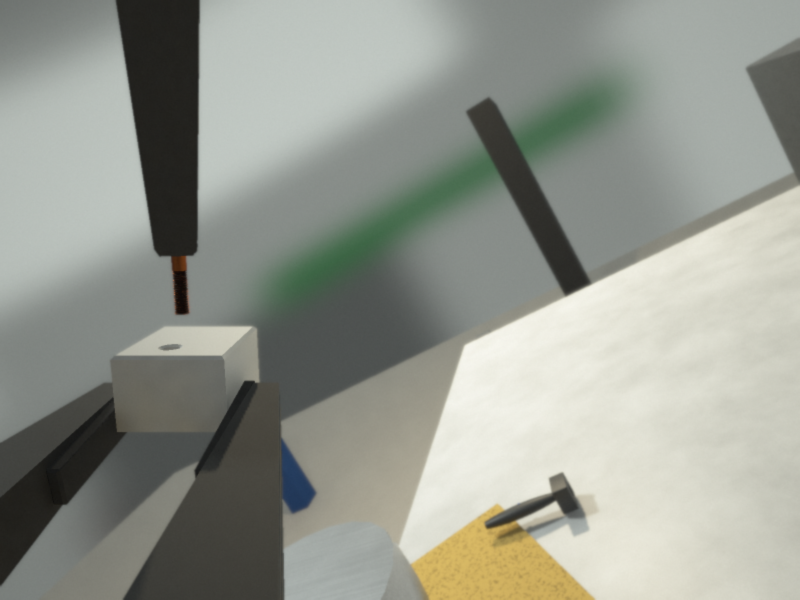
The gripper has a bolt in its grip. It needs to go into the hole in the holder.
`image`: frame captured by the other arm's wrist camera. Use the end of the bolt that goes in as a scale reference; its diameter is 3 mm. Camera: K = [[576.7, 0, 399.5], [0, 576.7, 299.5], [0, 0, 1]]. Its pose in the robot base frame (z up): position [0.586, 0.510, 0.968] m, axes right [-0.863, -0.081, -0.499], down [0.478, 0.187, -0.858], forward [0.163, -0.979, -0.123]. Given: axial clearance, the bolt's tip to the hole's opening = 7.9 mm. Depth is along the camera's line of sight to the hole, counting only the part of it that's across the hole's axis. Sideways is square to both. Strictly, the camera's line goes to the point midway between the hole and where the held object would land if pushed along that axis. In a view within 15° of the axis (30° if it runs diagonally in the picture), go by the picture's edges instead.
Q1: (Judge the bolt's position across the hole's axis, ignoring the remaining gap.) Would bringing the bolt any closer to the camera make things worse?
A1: Yes
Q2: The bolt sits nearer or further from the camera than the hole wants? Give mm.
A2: Nearer, 4.3 mm.
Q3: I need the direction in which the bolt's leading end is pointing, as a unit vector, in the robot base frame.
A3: [0.51, 0.00, -0.86]
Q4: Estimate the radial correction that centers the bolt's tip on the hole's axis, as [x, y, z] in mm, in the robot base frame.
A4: [3.8, -2.6, 2.2]
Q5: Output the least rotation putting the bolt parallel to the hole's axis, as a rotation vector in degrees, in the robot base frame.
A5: [0, 1, 0]
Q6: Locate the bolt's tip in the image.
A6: (182, 313)
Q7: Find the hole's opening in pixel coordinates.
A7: (170, 347)
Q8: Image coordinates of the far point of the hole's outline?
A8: (170, 344)
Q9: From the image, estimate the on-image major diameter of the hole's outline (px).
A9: 20
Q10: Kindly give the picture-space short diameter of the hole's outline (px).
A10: 5
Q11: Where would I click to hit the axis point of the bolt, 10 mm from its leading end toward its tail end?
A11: (179, 265)
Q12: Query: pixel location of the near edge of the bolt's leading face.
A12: (182, 315)
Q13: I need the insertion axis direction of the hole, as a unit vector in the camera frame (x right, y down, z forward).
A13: [0.00, 0.98, 0.19]
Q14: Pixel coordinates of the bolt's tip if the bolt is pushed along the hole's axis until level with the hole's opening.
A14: (184, 350)
